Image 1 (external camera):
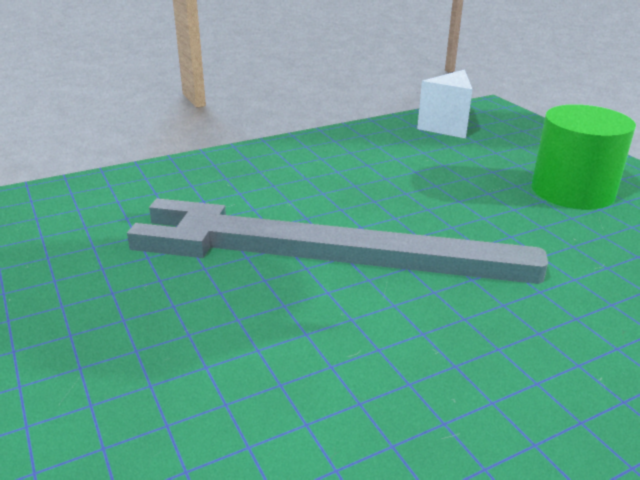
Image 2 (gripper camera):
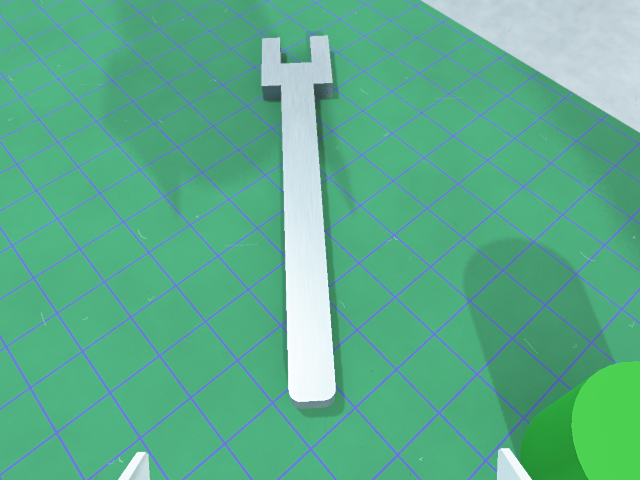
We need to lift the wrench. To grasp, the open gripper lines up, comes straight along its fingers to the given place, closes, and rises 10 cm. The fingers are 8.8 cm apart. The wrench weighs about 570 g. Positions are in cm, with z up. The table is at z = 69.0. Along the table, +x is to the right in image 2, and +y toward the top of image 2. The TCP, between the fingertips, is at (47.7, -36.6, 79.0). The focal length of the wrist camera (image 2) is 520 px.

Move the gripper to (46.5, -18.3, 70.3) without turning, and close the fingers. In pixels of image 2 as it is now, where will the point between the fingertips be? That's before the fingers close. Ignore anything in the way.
(301, 155)

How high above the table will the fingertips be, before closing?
1.3 cm

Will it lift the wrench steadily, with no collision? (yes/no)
yes
